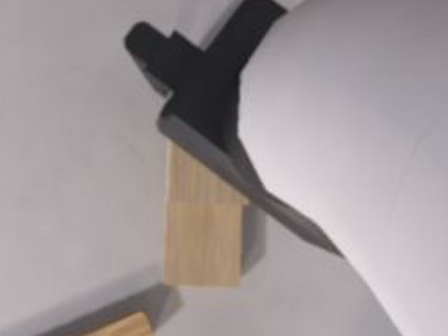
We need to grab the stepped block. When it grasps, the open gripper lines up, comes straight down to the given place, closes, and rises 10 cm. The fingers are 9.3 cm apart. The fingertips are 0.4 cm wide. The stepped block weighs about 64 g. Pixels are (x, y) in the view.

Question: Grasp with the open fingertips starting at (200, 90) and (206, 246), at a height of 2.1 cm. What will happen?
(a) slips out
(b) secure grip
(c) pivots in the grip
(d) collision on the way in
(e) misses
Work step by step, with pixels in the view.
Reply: Way in: clear.
The fingers overlap it by 1.9 cm from their tips.
Width at the pads: 3.9 cm
Once gripped, the pads press on it head-on.
Weight: about 64 g
Center of mass: (204, 193), 1.4 cm horizontally from the middle of where it's gripped
The pads can hold that.
Answer: b
